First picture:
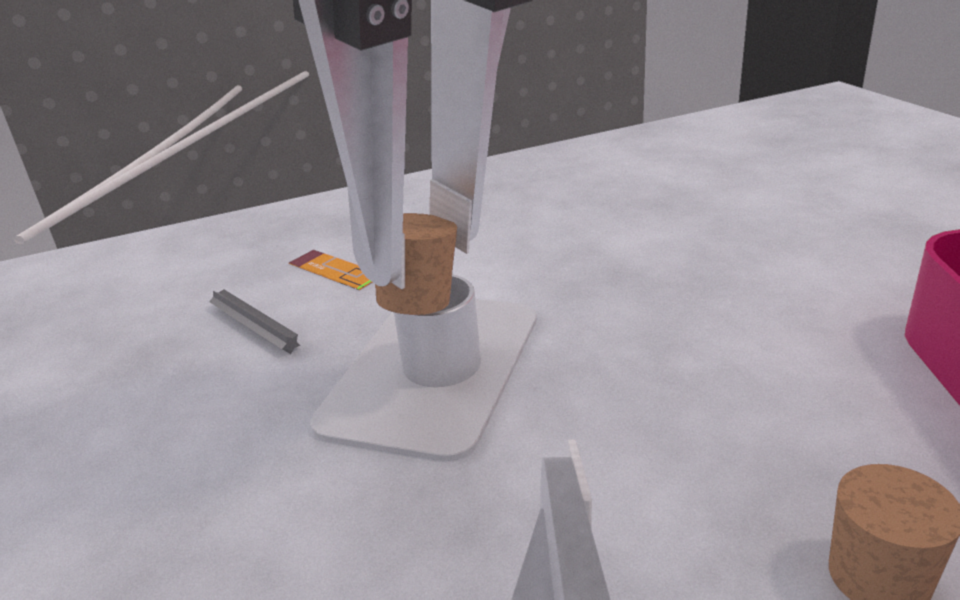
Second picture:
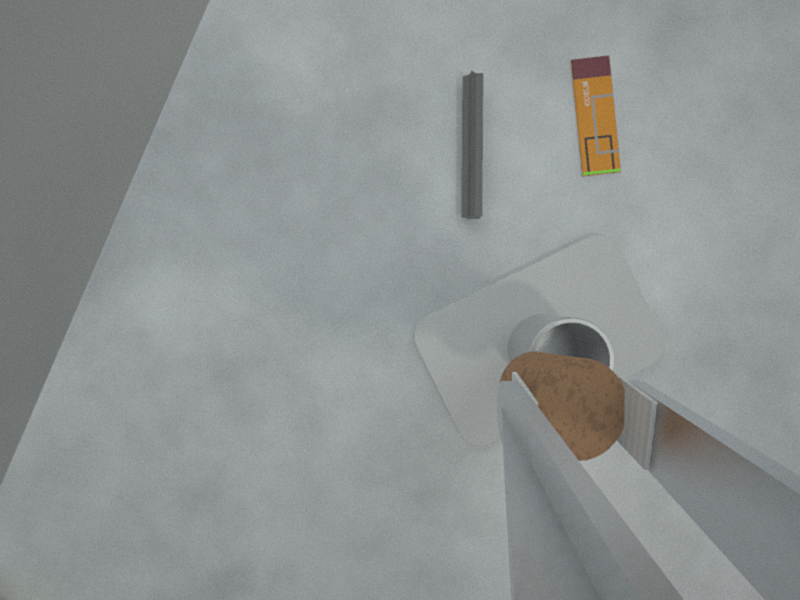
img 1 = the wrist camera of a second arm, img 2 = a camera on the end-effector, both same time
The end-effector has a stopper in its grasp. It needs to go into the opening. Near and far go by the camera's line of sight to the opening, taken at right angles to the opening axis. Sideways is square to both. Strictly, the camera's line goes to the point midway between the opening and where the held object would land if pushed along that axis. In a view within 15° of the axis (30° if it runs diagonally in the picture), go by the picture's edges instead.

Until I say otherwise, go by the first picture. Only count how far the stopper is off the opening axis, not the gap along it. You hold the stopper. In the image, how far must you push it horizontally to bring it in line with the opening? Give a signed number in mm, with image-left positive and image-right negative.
-7.7 mm
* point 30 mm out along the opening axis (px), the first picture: (424, 221)
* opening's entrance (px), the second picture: (572, 360)
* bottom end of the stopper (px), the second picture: (533, 388)
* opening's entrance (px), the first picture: (433, 293)
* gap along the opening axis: 0.0082 m
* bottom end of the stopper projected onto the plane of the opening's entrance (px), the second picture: (527, 383)
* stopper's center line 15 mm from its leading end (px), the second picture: (557, 398)
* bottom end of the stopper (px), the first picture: (412, 299)

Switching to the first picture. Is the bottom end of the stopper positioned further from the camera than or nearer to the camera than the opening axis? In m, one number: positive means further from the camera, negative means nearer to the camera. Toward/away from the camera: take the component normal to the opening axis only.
-0.0172

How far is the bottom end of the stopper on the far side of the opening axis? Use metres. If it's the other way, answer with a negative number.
-0.0172
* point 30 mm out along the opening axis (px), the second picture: (612, 375)
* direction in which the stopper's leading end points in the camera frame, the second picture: [-0.17, 0.00, 0.99]
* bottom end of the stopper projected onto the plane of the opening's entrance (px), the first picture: (415, 319)

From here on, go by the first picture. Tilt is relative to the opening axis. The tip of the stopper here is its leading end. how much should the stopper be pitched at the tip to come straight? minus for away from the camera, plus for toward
-7°

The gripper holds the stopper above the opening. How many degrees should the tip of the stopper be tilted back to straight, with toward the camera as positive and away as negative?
-7°

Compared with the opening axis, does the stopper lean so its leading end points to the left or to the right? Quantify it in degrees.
8 degrees left

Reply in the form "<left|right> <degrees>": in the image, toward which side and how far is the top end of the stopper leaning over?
right 8

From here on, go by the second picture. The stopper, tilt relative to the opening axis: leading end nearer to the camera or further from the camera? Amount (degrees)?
9 degrees nearer

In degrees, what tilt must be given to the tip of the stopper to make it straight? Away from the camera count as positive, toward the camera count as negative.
+9°
